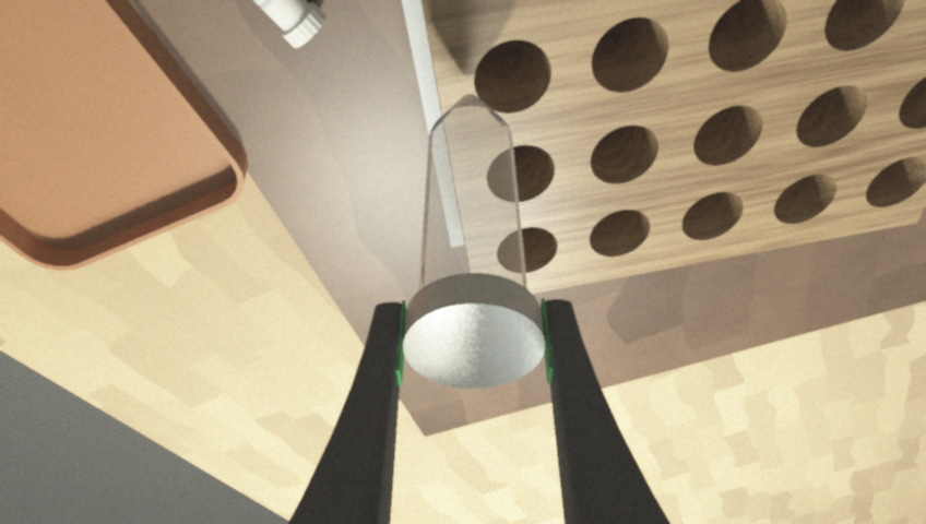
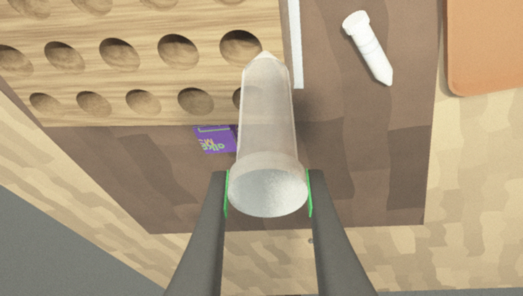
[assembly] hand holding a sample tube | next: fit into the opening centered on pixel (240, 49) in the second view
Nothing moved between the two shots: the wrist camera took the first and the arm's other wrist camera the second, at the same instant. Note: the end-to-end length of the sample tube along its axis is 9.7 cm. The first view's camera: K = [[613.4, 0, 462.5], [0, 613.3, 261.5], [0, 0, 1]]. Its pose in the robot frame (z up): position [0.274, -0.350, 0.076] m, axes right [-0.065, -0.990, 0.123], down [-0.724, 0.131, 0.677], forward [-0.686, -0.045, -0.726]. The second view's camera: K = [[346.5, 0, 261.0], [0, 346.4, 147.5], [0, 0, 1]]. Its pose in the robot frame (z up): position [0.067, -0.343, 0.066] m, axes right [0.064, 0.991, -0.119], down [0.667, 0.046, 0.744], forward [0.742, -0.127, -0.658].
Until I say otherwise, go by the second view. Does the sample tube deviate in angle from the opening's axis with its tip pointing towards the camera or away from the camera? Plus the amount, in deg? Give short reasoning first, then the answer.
Tip at (265, 55)
50 mm back along its center line: (266, 113)
If it were straight, that would be at (253, 116)
The difference has a component of 5.8 px towards the camera
At about 1.57 px/mm, that's 5.8 / 1.57 = 3.7 mm
Its tail end leans asin(3.7 / 50) = 4° that way, so its tip points away from the camera
=> 4° away

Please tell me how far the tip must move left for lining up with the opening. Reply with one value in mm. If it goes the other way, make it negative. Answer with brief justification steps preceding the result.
Tip at (265, 55), opening at (240, 49)
Gap along the axis ≈ 8.8 mm
Pushed straight in, it lands at (266, 46)
Its miss has a component of 24.7 px right
Scale that way ≈ 1.72 px/mm
Offset = 24.7 / 1.72 = 14.4 mm
=> 14.4

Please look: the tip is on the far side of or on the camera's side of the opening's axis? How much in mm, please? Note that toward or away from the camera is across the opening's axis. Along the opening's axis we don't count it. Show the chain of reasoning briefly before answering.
The second view: tip at (265, 55), opening at (240, 49)
The first view: tip at (469, 102), opening at (512, 78)
Let g be the gap along the axis, d the offset away from the second view's camera, and s the offset to the right in the second view
s ≈ 14.4 mm
In the second view it looks -1.0 mm out along the axis: 0.56 g + 0.83 d - 0.05 s = -1.0
In the first view it looks 1.4 mm out along the axis: 0.48 g - 0.71 d - 0.51 s = 1.4
Solving: g = 8.9 mm, d = -6.3 mm
=> 6.3 mm to the camera's side
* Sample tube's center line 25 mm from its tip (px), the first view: (470, 148)
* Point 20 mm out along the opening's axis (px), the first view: (524, 108)
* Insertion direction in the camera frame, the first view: [-0.12, -0.68, 0.73]
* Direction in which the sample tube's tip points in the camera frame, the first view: [0.00, -0.72, 0.70]
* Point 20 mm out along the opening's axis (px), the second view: (235, 69)
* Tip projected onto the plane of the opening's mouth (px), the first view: (466, 89)

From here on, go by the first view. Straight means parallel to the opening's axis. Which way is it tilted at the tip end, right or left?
right

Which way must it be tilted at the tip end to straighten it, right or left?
left

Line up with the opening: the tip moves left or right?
Right

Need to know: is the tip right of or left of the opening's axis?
Left
